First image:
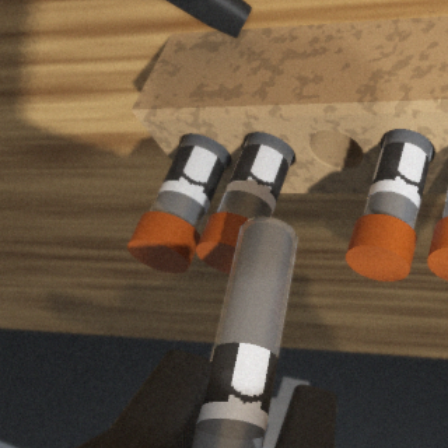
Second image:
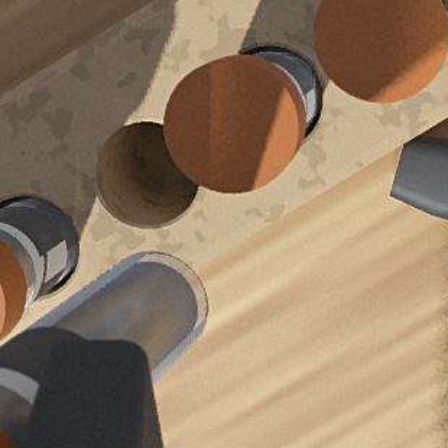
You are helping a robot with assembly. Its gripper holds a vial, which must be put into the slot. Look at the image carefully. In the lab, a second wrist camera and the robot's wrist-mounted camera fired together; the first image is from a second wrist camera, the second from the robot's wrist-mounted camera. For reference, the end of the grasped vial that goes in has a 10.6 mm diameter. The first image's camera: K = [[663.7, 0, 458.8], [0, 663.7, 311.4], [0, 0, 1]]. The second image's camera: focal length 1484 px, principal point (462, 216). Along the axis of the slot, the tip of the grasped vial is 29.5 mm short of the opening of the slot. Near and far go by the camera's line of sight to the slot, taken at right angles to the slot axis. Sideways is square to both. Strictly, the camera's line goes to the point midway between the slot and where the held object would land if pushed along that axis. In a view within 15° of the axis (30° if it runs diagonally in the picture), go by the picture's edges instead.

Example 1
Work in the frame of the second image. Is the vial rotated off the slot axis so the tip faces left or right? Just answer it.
Right
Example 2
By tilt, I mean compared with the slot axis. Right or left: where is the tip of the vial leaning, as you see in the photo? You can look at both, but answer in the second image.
right
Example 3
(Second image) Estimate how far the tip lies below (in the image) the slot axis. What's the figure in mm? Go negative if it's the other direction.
8.1
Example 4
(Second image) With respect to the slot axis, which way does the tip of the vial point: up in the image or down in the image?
Up
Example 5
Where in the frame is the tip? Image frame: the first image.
(269, 231)
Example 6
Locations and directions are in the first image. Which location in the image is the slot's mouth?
(336, 151)
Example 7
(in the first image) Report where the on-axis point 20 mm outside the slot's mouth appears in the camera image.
(312, 224)
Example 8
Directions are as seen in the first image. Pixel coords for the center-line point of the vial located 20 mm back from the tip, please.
(251, 326)
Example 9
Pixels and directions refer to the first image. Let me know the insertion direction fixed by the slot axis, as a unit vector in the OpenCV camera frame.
[0.16, -0.87, 0.47]
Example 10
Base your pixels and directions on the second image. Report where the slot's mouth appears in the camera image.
(147, 174)
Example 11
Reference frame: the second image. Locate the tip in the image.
(157, 302)
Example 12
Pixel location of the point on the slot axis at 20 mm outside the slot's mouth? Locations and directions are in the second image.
(106, 201)
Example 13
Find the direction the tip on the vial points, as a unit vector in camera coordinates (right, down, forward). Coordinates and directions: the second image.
[0.12, -0.22, 0.97]
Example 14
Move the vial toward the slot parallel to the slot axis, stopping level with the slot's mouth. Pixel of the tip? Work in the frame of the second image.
(209, 244)
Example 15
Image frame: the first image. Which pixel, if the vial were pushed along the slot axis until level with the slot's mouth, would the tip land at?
(311, 116)
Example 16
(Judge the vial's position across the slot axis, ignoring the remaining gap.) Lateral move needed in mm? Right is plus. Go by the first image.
7.2 mm
